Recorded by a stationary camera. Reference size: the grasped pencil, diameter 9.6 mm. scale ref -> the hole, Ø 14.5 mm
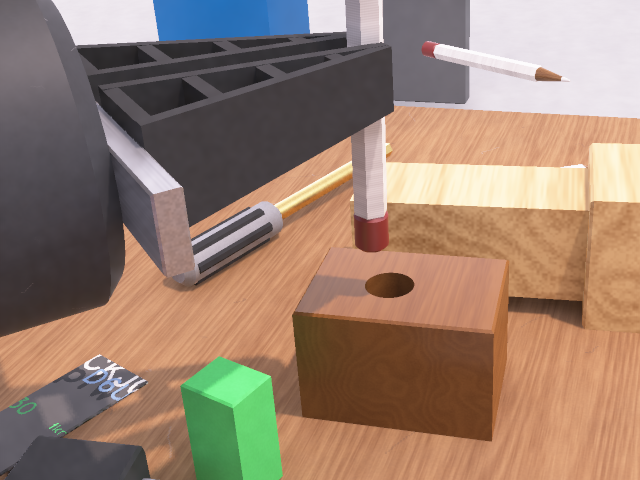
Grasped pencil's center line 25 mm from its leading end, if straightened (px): (367, 164)
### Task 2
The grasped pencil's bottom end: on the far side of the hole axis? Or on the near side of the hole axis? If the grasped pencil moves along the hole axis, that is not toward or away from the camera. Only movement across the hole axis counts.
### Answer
Near side
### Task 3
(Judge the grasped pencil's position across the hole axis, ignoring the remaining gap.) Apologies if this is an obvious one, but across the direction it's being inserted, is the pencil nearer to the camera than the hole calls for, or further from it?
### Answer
nearer
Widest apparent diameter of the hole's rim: 49 px
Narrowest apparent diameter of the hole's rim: 25 px
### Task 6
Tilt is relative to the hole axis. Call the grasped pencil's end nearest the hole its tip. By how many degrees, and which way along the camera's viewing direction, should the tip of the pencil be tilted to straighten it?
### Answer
2° toward the camera
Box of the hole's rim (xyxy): [364, 272, 414, 298]
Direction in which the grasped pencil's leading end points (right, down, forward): [0.06, 0.87, 0.50]
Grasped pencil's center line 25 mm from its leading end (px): (369, 165)
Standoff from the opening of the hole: 14.7 mm
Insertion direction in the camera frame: [0.08, 0.89, 0.46]
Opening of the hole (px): (389, 285)
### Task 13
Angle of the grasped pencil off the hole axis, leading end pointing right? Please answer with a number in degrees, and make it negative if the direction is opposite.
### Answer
-1
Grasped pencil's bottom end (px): (372, 245)
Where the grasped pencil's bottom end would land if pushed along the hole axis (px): (374, 290)
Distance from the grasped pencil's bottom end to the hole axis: 5.3 mm
